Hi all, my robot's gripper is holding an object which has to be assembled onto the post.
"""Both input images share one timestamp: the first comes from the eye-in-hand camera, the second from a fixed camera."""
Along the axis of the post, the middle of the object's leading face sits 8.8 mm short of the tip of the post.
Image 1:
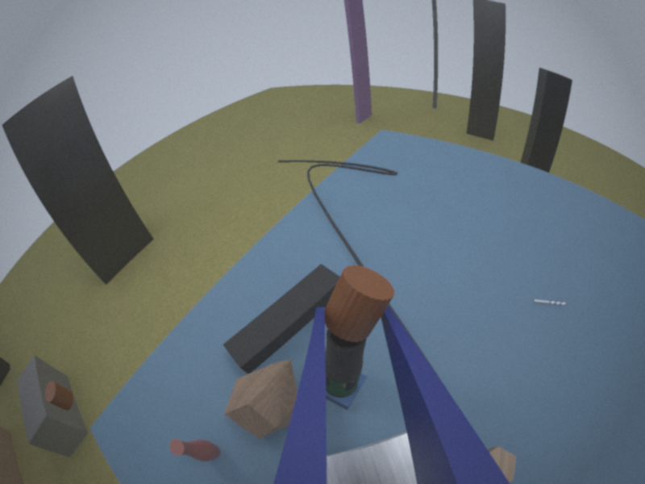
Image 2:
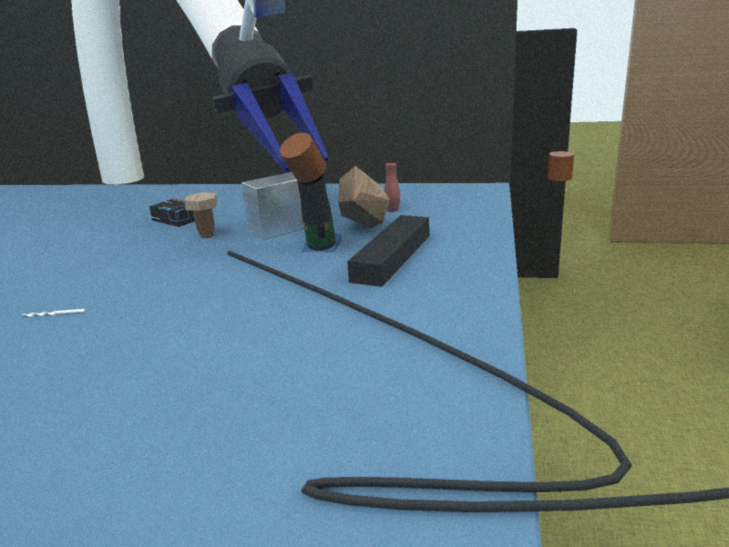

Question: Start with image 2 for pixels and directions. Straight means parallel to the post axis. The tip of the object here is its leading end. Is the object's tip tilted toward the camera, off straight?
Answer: No.

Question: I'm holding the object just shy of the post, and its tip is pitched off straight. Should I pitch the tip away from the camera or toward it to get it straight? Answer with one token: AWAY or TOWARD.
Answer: TOWARD

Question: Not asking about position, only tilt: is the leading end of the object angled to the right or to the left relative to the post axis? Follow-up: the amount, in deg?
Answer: right, 17°

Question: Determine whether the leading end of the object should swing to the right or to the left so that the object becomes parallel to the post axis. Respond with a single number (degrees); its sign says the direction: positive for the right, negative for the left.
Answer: -17

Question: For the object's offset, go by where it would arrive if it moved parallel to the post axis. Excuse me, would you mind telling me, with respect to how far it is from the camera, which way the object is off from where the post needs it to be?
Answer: Too near the camera

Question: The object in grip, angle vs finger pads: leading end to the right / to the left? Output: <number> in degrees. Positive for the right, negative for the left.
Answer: 20
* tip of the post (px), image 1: (346, 333)
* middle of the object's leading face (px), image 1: (346, 322)
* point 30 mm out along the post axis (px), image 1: (350, 300)
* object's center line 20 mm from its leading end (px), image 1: (360, 297)
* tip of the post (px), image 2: (310, 178)
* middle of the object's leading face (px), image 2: (310, 170)
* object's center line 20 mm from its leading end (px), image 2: (301, 154)
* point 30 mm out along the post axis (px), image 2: (305, 148)
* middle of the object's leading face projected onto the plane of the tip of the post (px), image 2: (311, 178)
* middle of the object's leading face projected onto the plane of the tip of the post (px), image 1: (345, 331)
